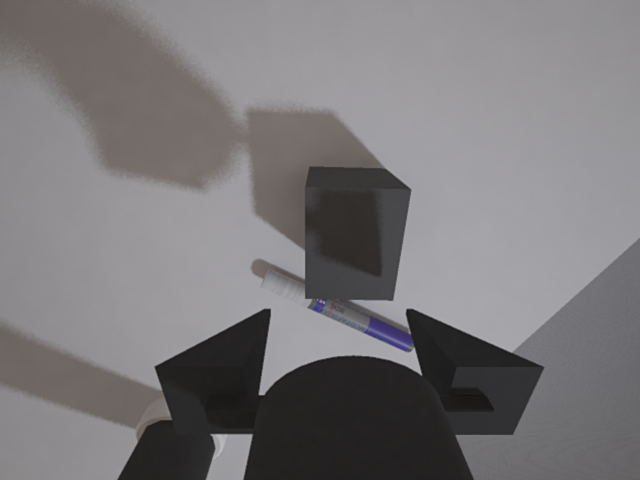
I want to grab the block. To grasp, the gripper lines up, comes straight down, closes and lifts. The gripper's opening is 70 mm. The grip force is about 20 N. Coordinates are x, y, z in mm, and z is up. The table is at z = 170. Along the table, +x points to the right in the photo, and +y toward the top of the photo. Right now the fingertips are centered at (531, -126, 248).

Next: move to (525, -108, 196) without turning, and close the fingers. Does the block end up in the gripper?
No.

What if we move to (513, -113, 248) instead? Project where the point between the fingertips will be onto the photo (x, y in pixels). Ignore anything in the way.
(302, 290)

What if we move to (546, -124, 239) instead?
(365, 297)
